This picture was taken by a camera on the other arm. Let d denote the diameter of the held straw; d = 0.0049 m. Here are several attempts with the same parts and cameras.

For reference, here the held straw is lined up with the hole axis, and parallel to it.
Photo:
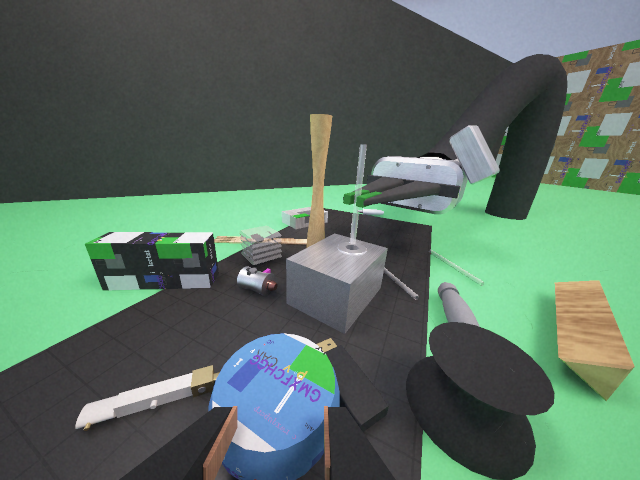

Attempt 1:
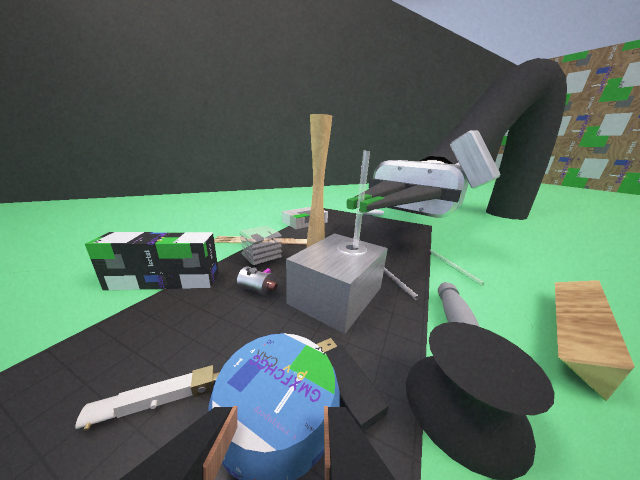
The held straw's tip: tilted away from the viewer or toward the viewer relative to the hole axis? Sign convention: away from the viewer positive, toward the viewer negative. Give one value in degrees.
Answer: 0
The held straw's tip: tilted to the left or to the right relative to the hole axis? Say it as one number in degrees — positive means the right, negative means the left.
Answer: 0
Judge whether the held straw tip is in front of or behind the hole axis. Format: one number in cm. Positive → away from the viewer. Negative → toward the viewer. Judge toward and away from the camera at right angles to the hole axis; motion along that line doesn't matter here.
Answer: 0.18
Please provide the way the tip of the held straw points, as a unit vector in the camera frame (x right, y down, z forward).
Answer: [-0.05, 0.92, 0.38]

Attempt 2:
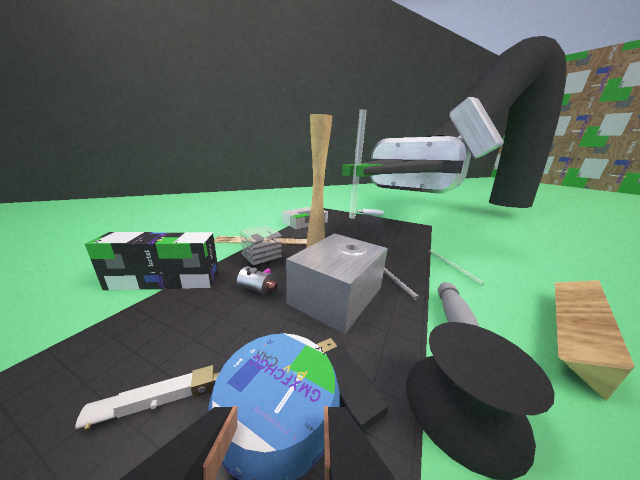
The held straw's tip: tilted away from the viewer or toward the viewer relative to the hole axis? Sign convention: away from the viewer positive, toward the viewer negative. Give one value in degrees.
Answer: 0
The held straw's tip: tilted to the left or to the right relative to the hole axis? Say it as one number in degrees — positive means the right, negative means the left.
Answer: 0
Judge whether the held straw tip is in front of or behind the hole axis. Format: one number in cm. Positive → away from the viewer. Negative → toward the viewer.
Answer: 0.13
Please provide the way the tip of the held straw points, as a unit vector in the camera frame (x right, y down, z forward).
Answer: [-0.05, 0.92, 0.38]

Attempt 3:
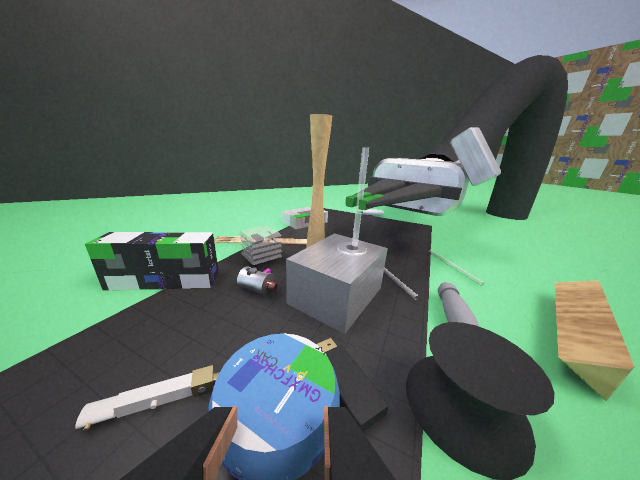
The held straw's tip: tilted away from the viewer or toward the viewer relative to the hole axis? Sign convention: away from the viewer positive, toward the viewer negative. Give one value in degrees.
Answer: 0
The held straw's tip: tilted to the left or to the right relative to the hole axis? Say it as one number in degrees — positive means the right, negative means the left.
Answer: 0
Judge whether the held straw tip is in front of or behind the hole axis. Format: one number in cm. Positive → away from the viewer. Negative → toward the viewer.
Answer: 0.00
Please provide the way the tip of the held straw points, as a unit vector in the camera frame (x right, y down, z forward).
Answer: [-0.04, 0.92, 0.38]

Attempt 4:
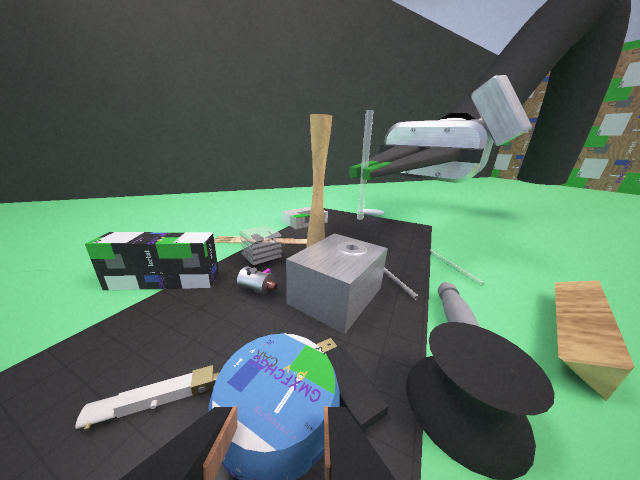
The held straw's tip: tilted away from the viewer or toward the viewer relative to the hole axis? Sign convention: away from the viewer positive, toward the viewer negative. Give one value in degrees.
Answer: 6
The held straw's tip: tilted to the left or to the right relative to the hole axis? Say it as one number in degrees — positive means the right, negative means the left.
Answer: 2
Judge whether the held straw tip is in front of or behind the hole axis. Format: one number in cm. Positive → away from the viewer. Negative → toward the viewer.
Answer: 0.22
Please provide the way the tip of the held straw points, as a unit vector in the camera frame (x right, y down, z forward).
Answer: [0.00, 0.88, 0.47]

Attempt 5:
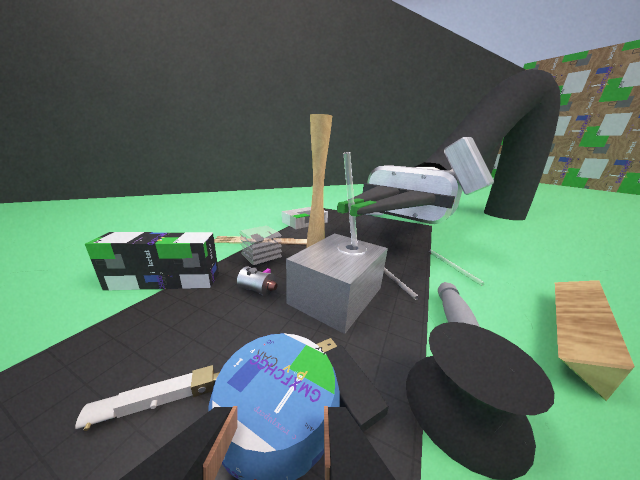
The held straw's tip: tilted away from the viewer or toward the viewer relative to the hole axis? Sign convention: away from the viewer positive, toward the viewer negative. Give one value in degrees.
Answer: 12
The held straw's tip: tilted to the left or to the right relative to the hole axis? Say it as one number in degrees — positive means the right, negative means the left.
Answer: 9
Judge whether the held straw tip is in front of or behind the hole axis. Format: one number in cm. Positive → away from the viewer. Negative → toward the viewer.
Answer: 0.37
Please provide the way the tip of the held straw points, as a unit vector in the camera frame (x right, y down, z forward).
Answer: [0.15, 0.83, 0.54]

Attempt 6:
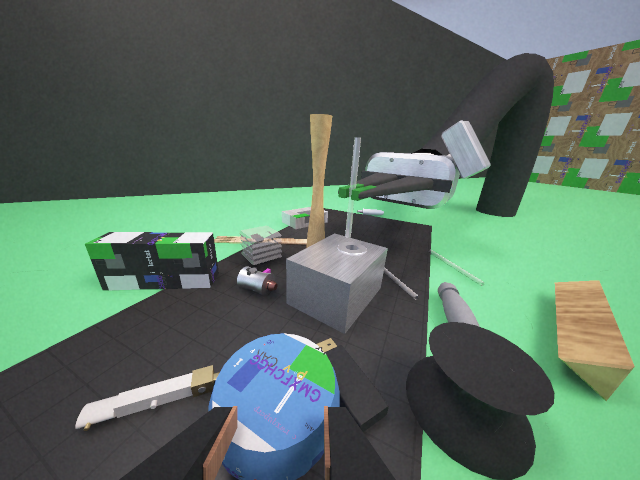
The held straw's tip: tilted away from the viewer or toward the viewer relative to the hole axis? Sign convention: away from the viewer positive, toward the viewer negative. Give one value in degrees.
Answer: 0
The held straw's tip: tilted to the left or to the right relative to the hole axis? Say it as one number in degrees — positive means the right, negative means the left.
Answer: 0
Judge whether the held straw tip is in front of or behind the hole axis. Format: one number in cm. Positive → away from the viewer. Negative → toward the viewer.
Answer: 0.25
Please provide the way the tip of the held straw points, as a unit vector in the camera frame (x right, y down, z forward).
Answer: [-0.04, 0.92, 0.38]

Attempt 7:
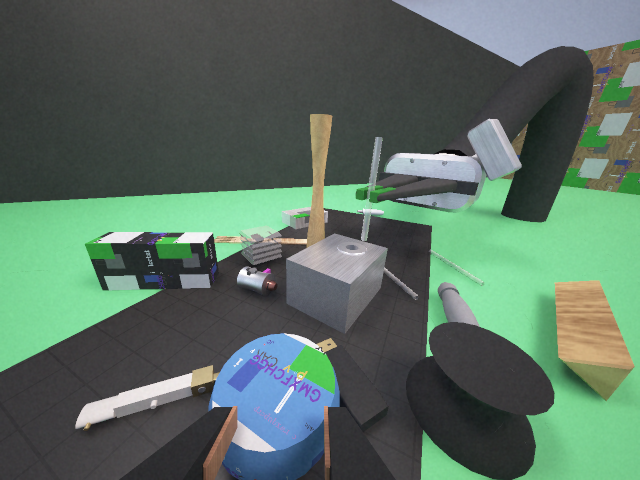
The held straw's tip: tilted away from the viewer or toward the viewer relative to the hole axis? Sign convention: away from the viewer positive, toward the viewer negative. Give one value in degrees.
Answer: 0
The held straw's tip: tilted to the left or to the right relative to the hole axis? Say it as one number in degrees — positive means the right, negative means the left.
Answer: -1
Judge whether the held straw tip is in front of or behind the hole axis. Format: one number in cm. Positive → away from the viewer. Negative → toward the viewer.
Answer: -0.30
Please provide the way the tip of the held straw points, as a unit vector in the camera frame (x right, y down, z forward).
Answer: [-0.06, 0.92, 0.39]
